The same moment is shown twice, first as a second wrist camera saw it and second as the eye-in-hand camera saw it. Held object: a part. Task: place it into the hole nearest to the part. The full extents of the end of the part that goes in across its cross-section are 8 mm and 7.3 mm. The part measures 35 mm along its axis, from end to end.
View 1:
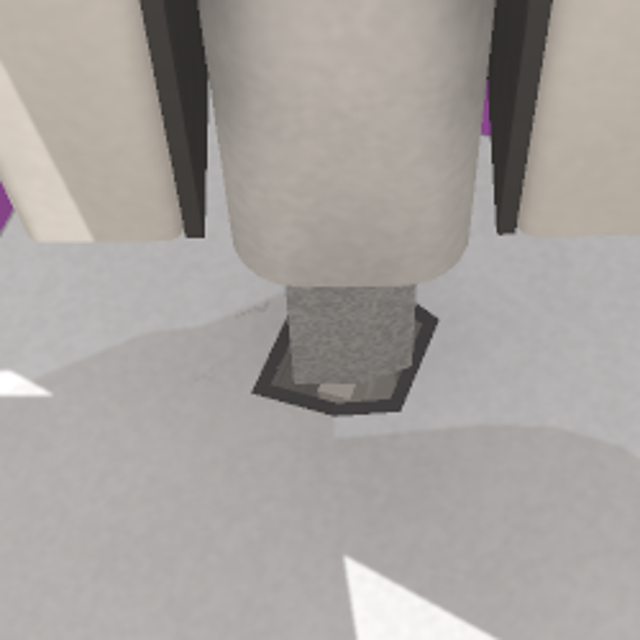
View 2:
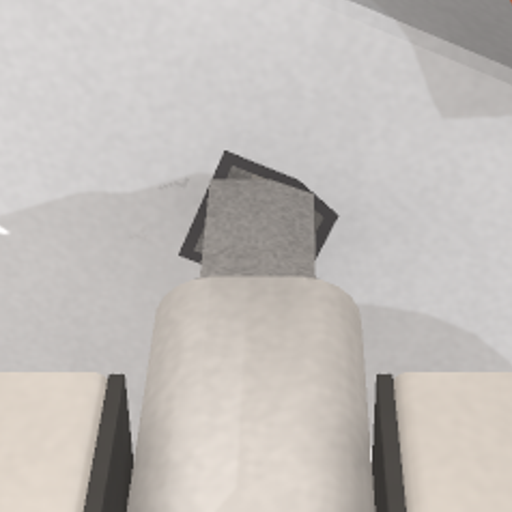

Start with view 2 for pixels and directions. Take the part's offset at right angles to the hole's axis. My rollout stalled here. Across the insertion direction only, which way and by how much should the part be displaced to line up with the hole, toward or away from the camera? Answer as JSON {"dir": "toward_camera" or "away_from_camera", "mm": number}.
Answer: {"dir": "away_from_camera", "mm": 0.8}

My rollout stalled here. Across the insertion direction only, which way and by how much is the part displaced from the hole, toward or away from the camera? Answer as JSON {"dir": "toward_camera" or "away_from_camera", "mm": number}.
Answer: {"dir": "toward_camera", "mm": 0.8}

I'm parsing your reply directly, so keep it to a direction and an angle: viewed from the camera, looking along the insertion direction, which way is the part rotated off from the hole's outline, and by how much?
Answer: counterclockwise 22°

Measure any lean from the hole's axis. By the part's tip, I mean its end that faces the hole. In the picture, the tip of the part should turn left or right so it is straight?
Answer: right

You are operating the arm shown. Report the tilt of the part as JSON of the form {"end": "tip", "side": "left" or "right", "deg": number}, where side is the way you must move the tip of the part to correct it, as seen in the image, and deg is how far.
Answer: {"end": "tip", "side": "right", "deg": 6}

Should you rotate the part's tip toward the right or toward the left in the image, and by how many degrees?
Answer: Toward the right, 6°
